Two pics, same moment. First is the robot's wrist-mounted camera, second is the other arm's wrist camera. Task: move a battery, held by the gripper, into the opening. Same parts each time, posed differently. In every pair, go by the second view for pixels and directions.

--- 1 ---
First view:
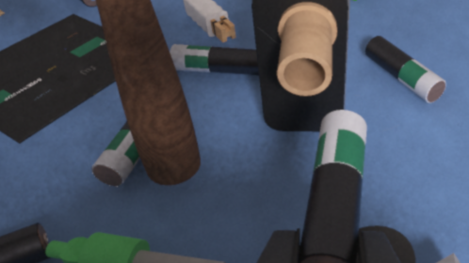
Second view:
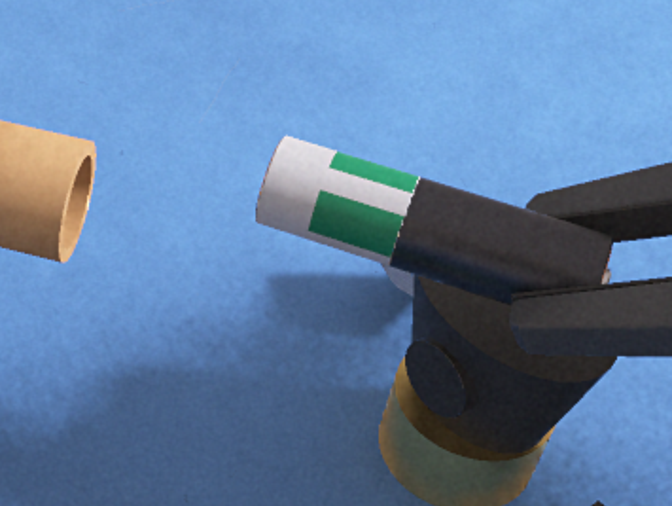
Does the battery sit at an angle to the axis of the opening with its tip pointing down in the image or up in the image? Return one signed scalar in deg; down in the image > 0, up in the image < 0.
-5

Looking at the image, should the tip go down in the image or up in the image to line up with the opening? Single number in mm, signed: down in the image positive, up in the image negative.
10.3

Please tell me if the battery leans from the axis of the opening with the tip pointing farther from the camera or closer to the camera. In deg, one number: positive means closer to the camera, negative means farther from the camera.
-4

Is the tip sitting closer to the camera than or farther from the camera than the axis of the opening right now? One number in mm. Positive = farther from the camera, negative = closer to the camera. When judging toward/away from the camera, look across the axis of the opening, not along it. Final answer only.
9.0
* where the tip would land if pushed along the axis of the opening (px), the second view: [103, 141]

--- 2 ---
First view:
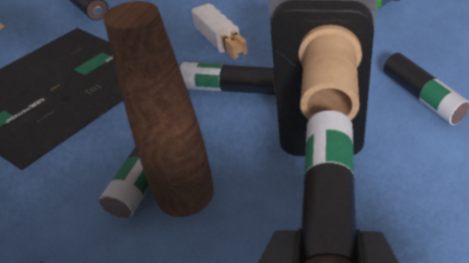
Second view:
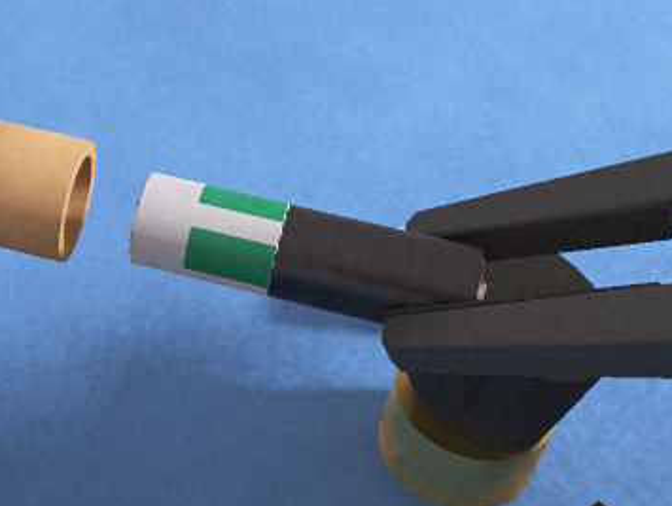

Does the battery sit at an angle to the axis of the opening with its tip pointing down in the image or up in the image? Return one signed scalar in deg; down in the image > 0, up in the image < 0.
0

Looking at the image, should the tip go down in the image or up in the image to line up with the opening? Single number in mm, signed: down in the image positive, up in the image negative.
0.0

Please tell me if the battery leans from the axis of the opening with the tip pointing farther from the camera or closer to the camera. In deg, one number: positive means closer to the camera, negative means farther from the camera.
0

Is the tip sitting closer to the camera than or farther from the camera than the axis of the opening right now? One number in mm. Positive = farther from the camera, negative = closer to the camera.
0.0
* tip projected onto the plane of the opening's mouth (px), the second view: [77, 202]

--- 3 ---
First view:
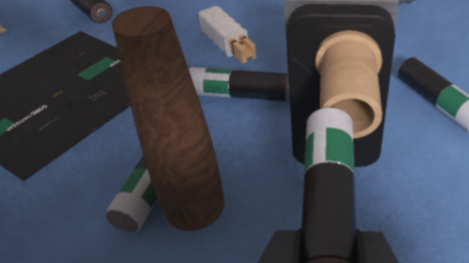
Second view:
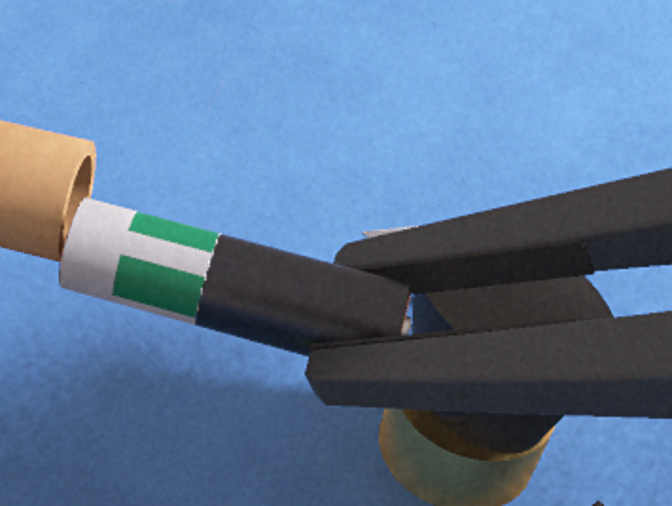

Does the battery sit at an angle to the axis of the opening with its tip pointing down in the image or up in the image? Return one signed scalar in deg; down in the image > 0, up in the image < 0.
-1

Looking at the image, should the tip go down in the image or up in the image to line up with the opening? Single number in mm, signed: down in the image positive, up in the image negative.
-6.2

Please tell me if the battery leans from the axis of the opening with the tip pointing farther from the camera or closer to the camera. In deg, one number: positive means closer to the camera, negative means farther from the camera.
2

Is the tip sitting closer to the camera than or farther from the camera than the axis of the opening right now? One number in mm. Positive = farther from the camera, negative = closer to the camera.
-2.9
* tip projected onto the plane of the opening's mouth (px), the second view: [64, 240]

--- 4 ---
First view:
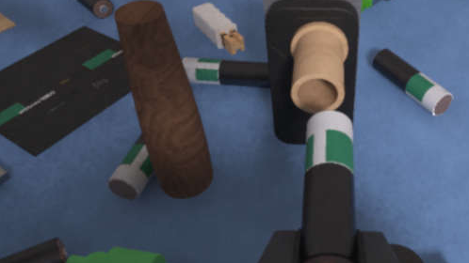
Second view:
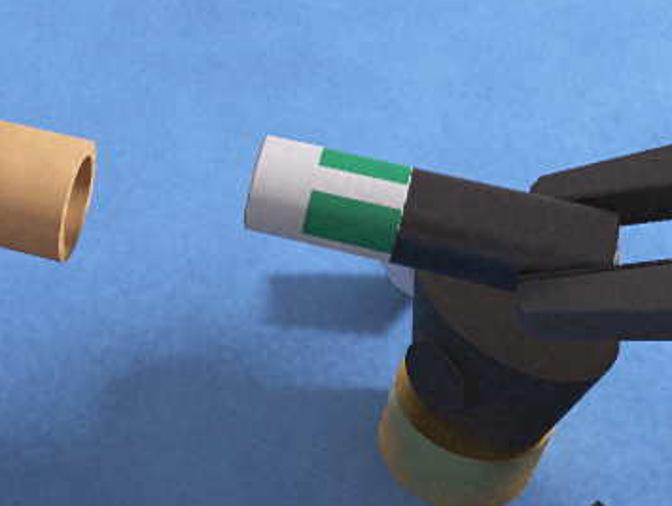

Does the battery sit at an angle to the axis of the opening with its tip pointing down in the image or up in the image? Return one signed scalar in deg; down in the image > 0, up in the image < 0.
0

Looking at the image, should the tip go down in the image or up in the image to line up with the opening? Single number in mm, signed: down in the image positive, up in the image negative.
9.1

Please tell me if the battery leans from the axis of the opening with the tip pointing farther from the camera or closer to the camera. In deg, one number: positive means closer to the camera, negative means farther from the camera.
0

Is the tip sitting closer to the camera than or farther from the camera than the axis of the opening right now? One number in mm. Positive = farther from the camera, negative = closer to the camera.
-2.8
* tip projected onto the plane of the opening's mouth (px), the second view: [88, 143]

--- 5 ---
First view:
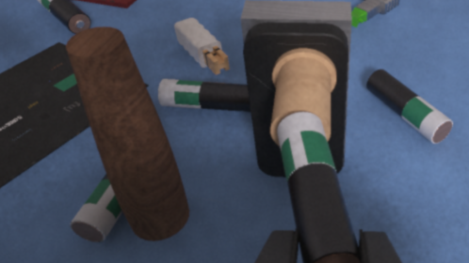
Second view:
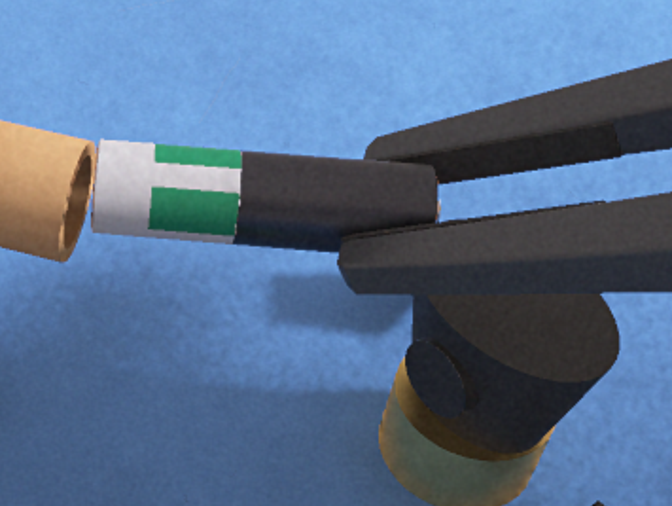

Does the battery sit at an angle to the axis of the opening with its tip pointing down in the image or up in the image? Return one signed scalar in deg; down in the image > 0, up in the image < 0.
9

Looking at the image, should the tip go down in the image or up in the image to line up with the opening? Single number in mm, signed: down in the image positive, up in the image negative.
3.0

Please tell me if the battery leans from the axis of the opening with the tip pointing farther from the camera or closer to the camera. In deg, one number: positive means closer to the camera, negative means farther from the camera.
9

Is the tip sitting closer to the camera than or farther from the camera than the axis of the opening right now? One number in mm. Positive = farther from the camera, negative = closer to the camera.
-3.1
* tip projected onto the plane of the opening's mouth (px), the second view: [78, 182]
